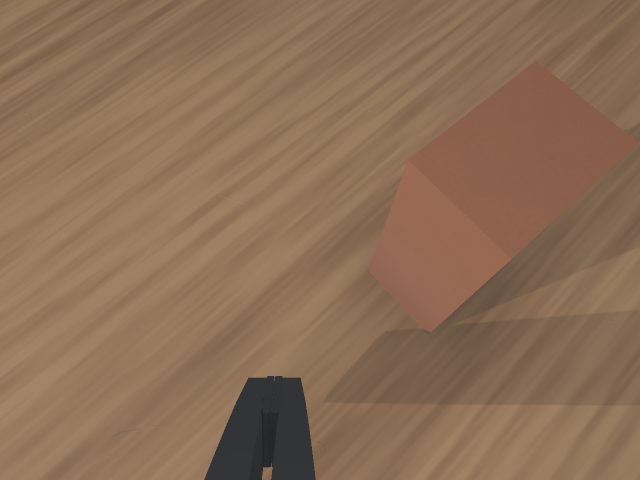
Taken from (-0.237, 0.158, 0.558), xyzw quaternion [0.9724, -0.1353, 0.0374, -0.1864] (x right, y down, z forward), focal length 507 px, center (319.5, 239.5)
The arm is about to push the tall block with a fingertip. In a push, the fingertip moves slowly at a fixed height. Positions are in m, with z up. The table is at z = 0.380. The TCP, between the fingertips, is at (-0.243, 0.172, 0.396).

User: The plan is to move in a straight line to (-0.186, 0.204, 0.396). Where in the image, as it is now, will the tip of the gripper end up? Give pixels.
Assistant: (413, 259)

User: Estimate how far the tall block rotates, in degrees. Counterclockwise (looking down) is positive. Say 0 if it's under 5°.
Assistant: -14

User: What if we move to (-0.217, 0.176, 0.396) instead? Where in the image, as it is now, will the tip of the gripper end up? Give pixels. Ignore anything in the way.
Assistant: (352, 365)

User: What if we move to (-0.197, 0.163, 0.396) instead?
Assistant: (427, 388)

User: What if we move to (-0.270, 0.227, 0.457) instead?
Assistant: (81, 167)
